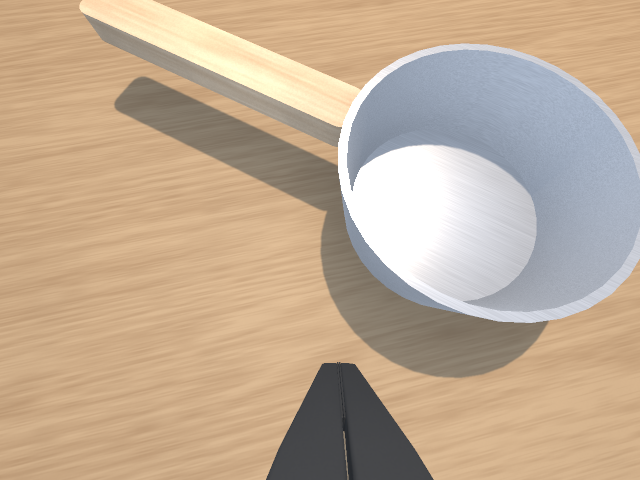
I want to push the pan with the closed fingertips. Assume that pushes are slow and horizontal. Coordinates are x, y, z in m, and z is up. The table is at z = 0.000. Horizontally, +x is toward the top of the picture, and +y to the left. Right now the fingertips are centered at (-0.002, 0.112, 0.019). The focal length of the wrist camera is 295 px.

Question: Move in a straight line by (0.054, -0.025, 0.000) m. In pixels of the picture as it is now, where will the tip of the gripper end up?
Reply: (391, 239)

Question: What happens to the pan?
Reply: It slides along with almost no turn.

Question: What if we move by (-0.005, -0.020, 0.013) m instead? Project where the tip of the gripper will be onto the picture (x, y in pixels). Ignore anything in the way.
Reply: (397, 388)
